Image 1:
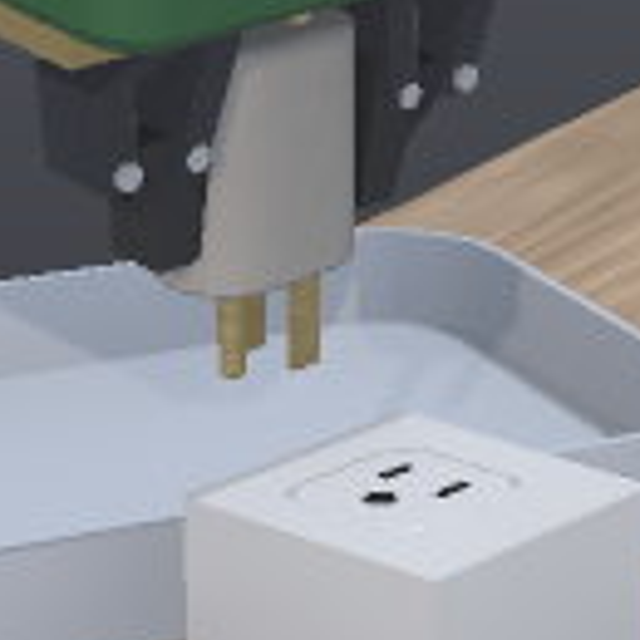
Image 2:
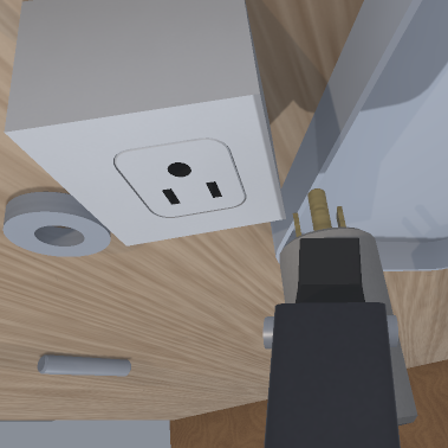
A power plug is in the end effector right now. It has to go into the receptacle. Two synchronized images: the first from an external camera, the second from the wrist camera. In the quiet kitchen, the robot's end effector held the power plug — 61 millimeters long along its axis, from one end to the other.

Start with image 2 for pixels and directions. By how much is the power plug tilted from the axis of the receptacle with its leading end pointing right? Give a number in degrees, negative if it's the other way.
1.3
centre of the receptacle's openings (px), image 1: (403, 488)
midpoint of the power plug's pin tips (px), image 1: (256, 366)
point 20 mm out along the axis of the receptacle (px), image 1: (402, 376)
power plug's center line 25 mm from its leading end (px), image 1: (254, 228)
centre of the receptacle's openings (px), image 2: (187, 182)
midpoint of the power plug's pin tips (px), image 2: (316, 204)
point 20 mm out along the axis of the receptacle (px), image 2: (191, 244)
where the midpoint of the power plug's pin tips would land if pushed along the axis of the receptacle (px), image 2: (308, 166)
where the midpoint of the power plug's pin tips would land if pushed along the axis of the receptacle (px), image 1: (258, 438)
